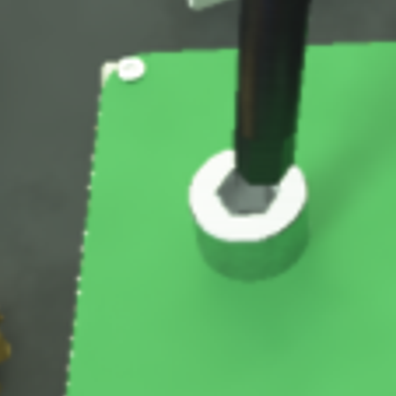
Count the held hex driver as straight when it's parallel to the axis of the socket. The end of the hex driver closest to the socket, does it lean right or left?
It leans left.

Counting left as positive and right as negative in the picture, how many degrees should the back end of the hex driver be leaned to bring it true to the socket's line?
7°

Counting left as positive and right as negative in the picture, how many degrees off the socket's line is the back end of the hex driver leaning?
-7°

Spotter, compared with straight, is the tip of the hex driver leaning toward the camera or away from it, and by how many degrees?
Toward the camera, 4°

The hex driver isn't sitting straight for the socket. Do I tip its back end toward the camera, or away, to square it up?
Toward

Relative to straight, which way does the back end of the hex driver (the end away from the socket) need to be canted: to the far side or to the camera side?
Camera side

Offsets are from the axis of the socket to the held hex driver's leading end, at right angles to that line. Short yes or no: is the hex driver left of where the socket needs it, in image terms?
No

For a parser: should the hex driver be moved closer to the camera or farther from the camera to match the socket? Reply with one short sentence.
It should be moved farther from the camera.
